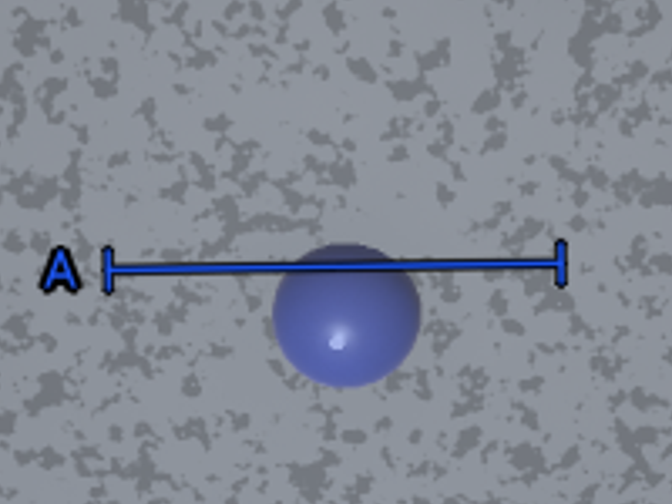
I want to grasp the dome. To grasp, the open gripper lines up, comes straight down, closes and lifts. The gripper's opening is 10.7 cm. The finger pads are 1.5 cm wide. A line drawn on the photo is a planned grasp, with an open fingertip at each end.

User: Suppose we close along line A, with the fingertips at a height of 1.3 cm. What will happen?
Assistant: It slips out as the fingers close.
